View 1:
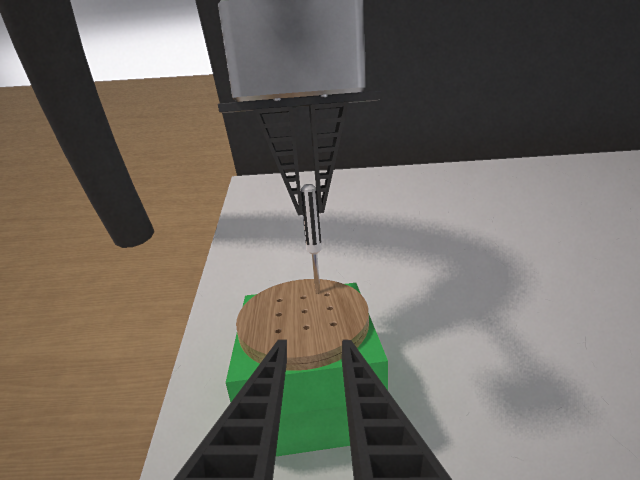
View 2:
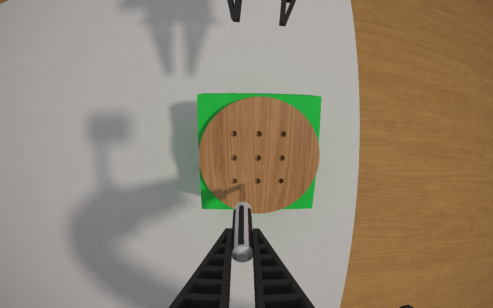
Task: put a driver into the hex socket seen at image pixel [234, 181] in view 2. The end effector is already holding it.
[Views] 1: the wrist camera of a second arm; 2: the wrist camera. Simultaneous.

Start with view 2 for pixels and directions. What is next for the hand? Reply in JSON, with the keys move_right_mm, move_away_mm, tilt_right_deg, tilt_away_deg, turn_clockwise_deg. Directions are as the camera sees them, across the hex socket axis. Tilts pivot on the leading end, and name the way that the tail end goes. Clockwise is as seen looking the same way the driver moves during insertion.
{"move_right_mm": -8.2, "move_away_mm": -3.9, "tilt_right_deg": 0, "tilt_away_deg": -2, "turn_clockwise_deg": 0}
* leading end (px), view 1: (317, 292)
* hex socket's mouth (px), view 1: (327, 294)
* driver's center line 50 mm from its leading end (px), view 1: (313, 242)
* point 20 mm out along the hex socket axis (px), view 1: (325, 275)
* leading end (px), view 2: (242, 185)
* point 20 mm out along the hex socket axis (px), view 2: (233, 190)
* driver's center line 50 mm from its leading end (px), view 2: (242, 213)
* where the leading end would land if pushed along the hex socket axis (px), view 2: (242, 185)
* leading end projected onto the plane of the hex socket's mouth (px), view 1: (318, 293)
